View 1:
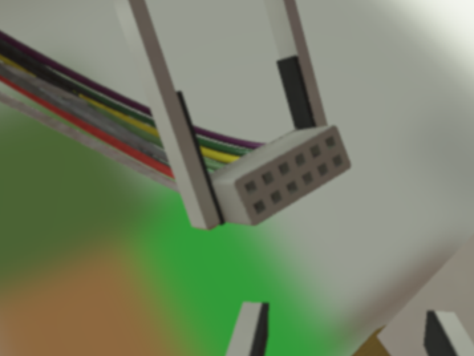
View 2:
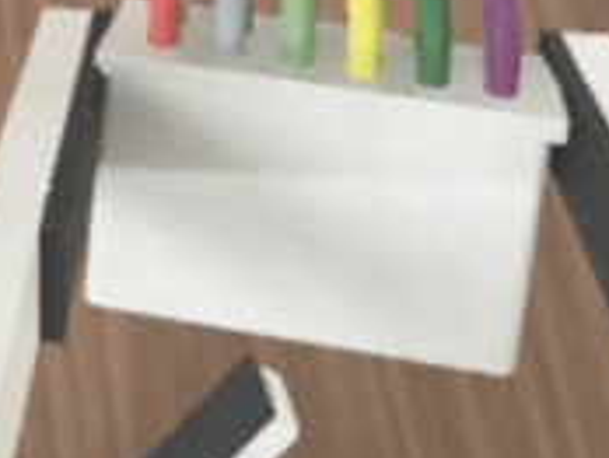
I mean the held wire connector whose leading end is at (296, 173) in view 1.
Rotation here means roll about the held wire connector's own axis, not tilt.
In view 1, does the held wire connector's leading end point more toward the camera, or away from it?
Toward
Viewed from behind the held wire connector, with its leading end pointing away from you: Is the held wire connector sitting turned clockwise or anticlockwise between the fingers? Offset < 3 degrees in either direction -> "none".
Clockwise
